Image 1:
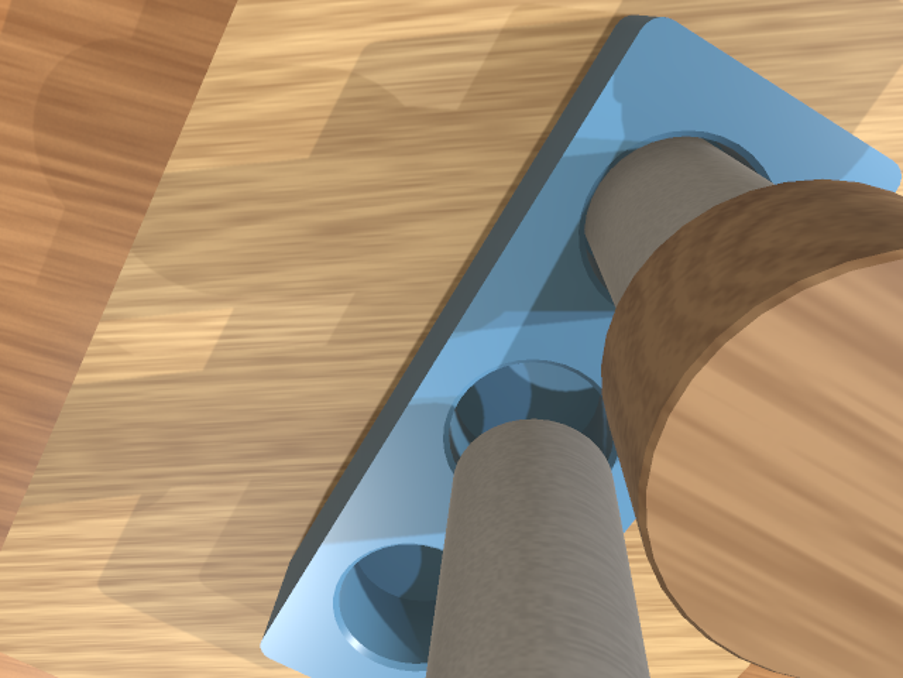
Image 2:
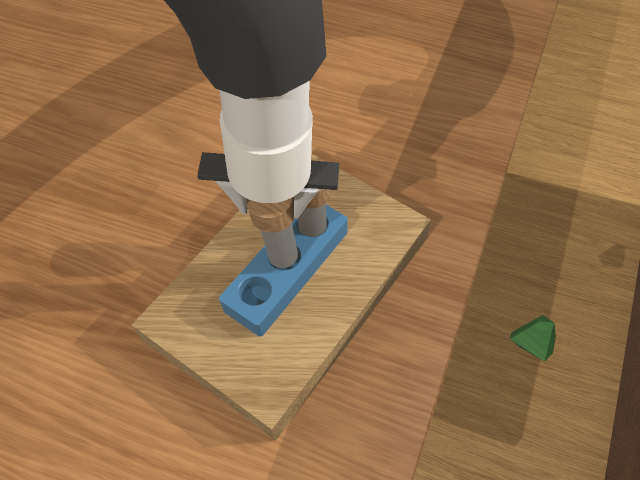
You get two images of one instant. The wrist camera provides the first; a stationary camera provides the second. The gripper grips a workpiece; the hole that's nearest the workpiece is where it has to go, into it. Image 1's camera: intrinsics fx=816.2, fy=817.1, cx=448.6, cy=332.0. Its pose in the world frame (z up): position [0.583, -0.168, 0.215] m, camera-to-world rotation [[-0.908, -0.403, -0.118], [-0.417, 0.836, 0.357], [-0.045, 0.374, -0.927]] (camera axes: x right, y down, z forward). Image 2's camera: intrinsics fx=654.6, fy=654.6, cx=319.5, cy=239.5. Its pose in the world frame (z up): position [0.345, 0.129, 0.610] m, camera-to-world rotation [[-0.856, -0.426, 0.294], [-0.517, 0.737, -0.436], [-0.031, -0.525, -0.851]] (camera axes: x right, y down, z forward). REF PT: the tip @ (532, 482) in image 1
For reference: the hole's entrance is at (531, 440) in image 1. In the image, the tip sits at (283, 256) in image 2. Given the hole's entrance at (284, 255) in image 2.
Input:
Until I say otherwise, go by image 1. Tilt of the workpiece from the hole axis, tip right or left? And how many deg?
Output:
right, 2°

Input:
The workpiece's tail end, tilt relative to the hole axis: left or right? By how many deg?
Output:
left, 2°

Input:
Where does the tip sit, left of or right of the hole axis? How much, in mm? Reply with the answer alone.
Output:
left, 0.5 mm

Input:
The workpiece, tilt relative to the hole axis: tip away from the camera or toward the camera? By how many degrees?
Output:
toward, 1°

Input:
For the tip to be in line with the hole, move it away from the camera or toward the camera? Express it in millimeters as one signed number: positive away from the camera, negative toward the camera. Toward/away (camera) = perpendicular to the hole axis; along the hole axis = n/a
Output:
-4.3

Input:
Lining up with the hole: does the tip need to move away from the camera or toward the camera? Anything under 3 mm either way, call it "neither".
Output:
toward

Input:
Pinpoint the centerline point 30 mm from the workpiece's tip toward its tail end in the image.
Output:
(535, 606)

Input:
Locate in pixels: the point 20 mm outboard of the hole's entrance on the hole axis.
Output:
(537, 505)

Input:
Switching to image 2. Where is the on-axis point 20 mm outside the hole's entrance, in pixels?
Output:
(282, 244)

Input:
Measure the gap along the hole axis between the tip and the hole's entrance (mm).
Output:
7.0 mm

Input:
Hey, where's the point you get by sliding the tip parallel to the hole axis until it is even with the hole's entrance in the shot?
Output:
(283, 259)

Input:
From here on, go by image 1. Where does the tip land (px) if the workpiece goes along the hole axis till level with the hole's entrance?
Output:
(530, 461)

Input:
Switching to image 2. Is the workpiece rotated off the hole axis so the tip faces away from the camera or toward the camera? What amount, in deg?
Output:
away, 1°

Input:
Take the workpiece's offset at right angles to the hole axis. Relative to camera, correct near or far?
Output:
Far

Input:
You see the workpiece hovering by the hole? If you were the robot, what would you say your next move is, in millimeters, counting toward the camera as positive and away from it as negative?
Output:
-4.2 mm
